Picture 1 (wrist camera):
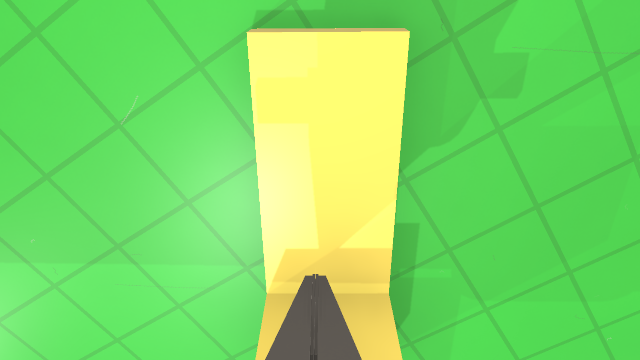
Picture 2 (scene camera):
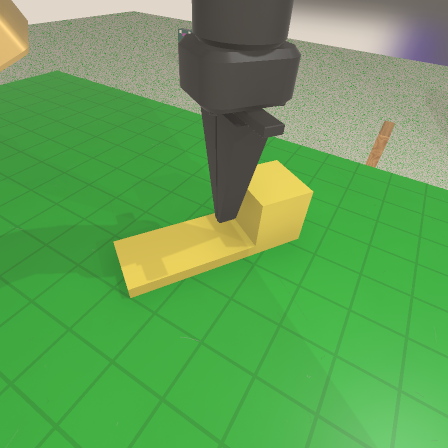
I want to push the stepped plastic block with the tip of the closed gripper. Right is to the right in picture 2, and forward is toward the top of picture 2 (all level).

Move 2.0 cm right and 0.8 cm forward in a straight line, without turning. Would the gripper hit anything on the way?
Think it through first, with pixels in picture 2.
Path of the gripper's tip: (225, 218) to (249, 213)
Height above the table: 3.0 cm to 3.0 cm
After 1.2 cm, a finger hits the stepped plastic block at (255, 197).
Answer: Yes
